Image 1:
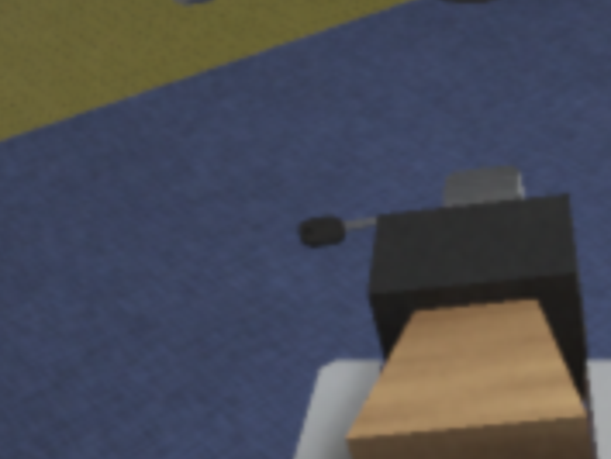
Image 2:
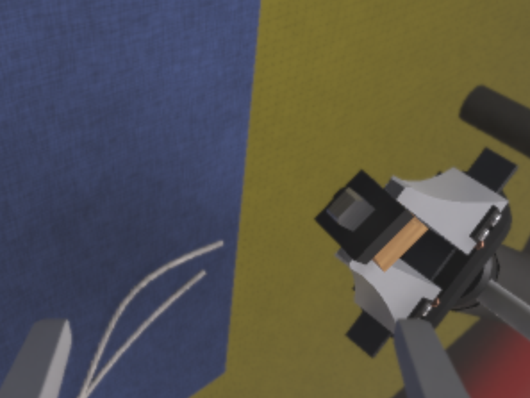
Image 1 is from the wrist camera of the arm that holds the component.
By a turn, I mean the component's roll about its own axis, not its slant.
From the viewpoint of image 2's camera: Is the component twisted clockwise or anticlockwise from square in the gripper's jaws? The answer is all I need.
clockwise
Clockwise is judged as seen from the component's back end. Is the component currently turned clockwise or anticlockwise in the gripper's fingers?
anticlockwise
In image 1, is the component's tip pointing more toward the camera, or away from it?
away
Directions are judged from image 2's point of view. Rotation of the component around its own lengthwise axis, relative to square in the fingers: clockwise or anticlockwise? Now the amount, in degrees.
8 degrees clockwise
